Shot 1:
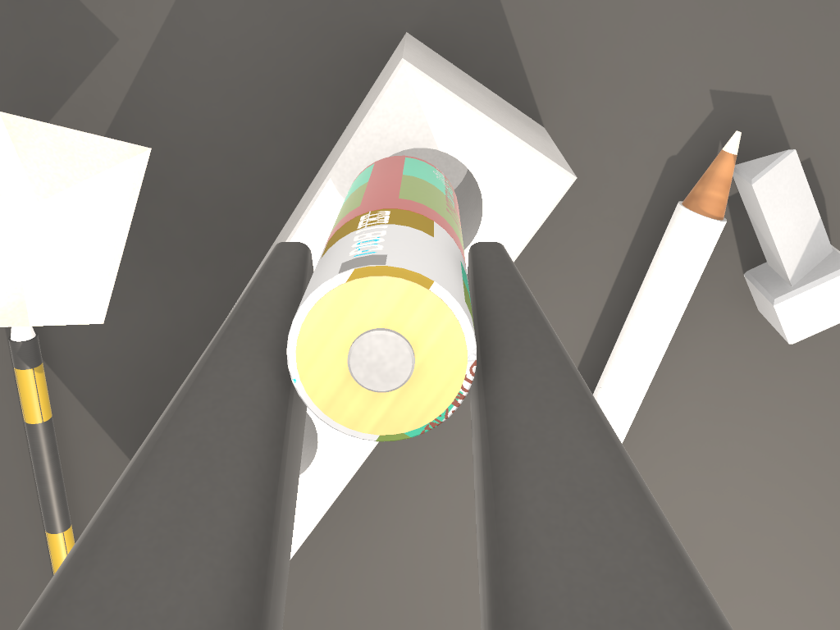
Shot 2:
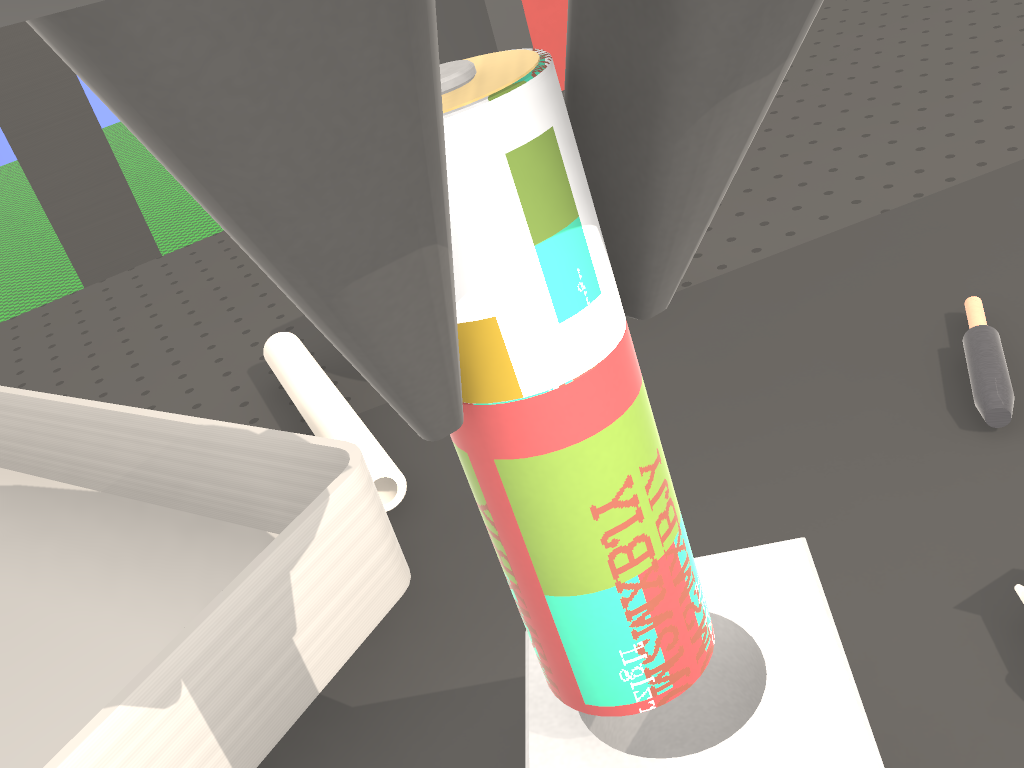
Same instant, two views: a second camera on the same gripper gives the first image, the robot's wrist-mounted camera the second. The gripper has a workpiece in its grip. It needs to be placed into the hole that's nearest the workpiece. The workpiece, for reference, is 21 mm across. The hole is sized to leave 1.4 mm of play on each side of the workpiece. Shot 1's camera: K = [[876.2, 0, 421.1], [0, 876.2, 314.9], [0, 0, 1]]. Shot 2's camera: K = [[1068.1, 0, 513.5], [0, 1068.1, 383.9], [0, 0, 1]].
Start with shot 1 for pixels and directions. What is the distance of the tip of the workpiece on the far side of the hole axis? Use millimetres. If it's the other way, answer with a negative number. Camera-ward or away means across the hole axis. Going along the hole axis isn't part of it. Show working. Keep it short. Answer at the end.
Shot 1: tip at (401, 212), hole at (421, 209)
Shot 2: tip at (628, 650), hole at (668, 678)
Let g be the gap along the axis, d the offset away from shot 1's camera, and s the offset to the right in shot 1
s ≈ -3.6 mm
In shot 1 it looks 0.5 mm out along the axis: 0.28 g + 0.96 d + 0.04 s = 0.5
In shot 2 it looks 4.1 mm out along the axis: 0.68 g - 0.65 d + 0.33 s = 4.1
Solving: g = 6.6 mm, d = -1.2 mm
=> -1.2

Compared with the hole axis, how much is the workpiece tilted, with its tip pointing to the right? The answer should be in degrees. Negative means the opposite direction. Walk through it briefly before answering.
Tip at (401, 212)
50 mm back along its center line: (389, 299)
If it were straight, that would be at (393, 319)
The difference has a component of 4.8 px to the left
At about 7.59 px/mm, that's 4.8 / 7.59 = 0.6 mm
Its rear end leans asin(0.6 / 50) = 1° that way, so its tip points to the right
=> 1

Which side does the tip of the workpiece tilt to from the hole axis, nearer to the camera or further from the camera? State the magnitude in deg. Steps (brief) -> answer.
If it were straight, the workpiece would be seen about 17° from end-on
It's seen about 13° from end-on
Its rear end leans 17 - 13 = 4° nearer to the camera, so its tip points further from the camera
=> 4 degrees further

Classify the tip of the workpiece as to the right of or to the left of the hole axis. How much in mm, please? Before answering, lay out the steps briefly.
Tip at (401, 212), hole at (421, 209)
Gap along the axis ≈ 6.6 mm
Pushed straight in, it lands at (402, 202)
Its miss has a component of 19.0 px to the left
Scale that way ≈ 5.21 px/mm
Offset = 19.0 / 5.21 = 3.6 mm
=> 3.6 mm left
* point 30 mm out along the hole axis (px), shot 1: (421, 261)
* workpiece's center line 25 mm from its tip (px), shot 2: (572, 485)
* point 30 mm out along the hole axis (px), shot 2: (618, 488)
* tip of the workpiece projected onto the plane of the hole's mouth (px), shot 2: (639, 688)

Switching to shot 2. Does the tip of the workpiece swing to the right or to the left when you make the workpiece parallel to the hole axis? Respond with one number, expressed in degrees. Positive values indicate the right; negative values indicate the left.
-2

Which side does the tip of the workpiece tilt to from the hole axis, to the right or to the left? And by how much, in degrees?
2 degrees right

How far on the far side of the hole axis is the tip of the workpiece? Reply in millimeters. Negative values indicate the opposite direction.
-0.4
